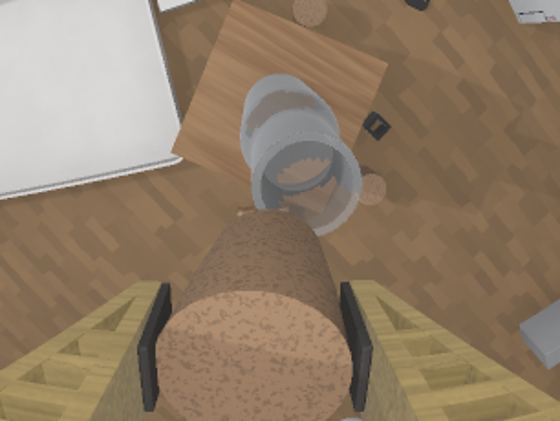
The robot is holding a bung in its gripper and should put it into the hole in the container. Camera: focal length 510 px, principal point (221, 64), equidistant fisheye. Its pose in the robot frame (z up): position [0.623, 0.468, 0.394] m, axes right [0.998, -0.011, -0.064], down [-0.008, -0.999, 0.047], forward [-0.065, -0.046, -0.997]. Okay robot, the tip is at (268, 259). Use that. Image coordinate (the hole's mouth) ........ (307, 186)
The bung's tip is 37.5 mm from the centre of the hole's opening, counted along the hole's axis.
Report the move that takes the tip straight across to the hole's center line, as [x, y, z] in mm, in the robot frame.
[10.8, 3.0, 0.0]

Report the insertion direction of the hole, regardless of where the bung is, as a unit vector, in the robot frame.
[0.00, 0.00, -1.00]

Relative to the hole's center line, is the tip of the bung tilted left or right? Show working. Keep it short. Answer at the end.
Tip at (268, 259)
30 mm back along its center line: (255, 351)
If it were straight, that would be at (272, 351)
The difference has a component of 17.3 px left
At about 7.68 px/mm, that's 17.3 / 7.68 = 2.3 mm
Its tail end leans asin(2.3 / 30) = 4° that way, so its tip points right
So: right
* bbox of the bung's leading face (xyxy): [214, 209, 322, 305]
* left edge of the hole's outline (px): (261, 195)
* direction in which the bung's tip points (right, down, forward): [0.14, -0.05, 0.99]
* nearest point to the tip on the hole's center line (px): (327, 243)
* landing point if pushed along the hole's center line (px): (264, 198)
